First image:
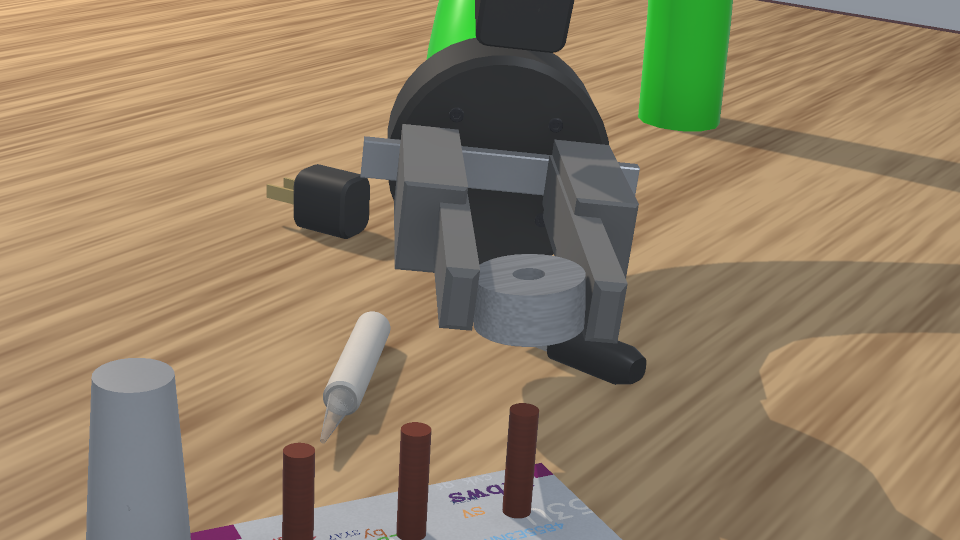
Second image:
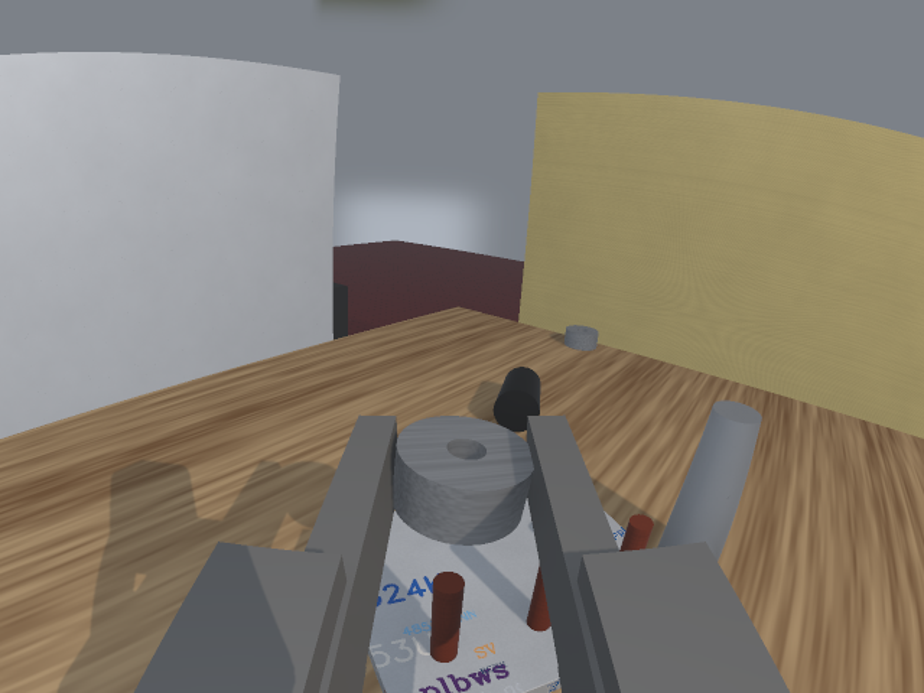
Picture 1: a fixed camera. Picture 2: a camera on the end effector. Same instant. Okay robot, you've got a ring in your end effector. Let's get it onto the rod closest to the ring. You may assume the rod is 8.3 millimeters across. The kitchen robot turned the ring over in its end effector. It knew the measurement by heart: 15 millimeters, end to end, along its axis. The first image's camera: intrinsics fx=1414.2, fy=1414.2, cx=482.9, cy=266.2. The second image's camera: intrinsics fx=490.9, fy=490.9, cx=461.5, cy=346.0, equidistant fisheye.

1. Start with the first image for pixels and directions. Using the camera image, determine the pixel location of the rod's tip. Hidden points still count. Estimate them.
[524, 409]

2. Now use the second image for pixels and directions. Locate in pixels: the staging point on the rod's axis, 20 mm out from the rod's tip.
[453, 525]

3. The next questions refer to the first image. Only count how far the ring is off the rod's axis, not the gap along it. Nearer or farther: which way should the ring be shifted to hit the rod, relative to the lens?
Farther

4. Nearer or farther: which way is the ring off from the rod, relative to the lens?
Nearer

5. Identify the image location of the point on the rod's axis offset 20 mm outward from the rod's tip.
[529, 344]

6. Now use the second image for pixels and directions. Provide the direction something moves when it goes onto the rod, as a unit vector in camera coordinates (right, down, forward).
[-0.06, 0.94, 0.33]

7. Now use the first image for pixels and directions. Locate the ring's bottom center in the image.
[529, 324]

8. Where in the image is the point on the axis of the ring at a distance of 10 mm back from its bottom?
[528, 290]

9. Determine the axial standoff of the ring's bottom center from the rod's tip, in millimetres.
26.5

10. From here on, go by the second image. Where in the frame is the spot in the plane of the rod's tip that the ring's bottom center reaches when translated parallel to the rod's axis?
[451, 580]

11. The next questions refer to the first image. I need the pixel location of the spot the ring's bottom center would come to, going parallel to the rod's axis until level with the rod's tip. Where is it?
[522, 411]

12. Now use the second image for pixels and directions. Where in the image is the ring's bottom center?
[457, 502]

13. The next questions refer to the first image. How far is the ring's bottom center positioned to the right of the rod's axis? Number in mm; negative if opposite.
-0.6

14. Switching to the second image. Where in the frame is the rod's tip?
[448, 582]

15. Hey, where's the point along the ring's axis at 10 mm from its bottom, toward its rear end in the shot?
[463, 466]

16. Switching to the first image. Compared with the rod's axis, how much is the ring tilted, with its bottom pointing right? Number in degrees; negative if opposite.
4

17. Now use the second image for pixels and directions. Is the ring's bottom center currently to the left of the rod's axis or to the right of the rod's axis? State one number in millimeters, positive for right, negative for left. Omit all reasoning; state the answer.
0.6
